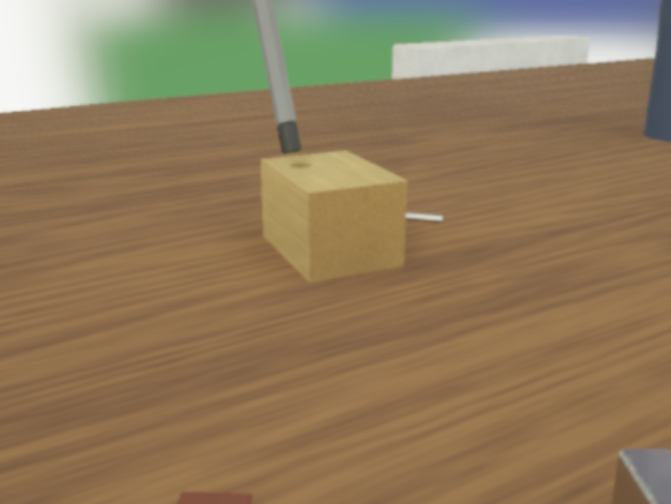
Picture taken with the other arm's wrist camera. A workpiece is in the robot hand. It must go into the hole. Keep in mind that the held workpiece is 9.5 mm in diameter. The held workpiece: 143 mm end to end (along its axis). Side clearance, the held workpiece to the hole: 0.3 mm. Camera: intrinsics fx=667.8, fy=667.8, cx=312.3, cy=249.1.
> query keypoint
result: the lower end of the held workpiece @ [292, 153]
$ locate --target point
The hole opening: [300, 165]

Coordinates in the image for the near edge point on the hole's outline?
[300, 168]
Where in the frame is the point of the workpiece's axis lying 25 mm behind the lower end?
[281, 100]
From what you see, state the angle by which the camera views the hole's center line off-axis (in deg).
76
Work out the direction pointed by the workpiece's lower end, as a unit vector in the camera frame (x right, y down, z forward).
[0.19, 0.98, 0.03]
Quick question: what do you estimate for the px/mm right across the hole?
2.2
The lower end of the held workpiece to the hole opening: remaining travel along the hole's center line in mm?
5.1 mm
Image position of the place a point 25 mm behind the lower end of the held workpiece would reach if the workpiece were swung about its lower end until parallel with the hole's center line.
[291, 98]
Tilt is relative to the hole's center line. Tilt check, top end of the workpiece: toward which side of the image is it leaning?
Left
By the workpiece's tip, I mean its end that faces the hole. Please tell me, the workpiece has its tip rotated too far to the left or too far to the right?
Too far to the right.
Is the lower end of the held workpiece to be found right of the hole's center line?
No
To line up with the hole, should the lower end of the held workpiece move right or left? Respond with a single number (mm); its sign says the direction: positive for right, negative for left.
3.7
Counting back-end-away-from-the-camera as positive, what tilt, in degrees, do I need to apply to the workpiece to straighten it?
-20 degrees
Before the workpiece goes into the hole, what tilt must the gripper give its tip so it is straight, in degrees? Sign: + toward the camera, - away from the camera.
-20°
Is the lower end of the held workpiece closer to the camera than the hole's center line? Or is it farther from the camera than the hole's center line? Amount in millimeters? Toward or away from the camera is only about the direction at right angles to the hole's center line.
Can't tell exactly from this view: somewhere between 3.0 mm closer and 11.0 mm farther. I'd look again from closer, or from another side.
